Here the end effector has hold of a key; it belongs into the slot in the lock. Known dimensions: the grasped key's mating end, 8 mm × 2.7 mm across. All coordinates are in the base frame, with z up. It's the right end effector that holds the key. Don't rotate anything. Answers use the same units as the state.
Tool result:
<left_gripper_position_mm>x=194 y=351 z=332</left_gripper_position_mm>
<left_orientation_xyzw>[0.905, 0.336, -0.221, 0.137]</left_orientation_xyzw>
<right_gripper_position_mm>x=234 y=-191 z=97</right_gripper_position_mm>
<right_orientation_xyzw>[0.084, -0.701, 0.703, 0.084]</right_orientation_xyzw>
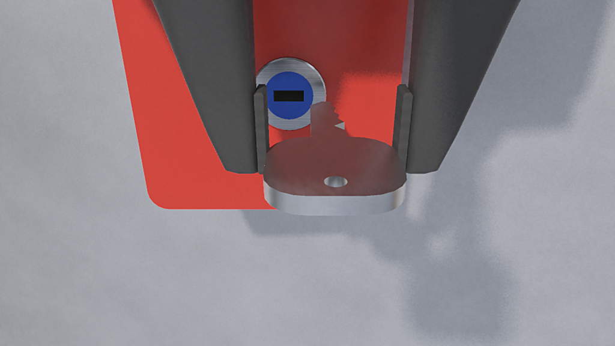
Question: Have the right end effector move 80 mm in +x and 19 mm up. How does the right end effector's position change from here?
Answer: x=80 y=0 z=19
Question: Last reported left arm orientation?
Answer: [0.905, 0.336, -0.221, 0.137]
